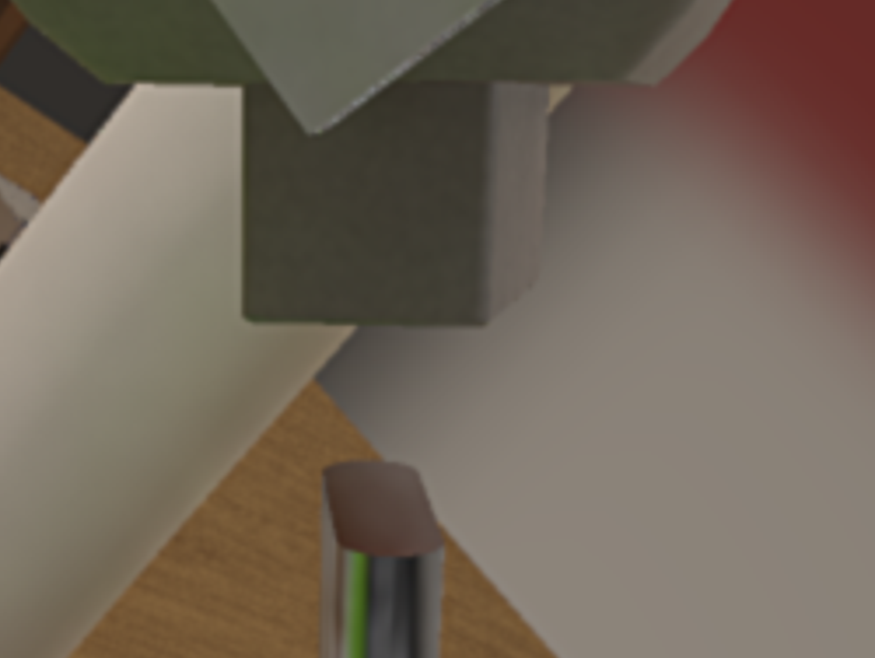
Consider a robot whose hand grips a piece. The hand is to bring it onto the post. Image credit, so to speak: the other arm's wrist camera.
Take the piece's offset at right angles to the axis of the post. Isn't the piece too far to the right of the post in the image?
Yes
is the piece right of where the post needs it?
yes
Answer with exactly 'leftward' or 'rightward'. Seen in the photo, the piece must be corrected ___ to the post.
leftward
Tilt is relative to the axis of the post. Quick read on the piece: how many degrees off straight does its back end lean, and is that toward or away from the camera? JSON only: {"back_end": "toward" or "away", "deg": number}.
{"back_end": "away", "deg": 4.3}
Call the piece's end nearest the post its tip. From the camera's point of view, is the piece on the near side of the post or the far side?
The far side.
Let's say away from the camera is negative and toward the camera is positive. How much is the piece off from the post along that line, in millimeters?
-2.0 mm
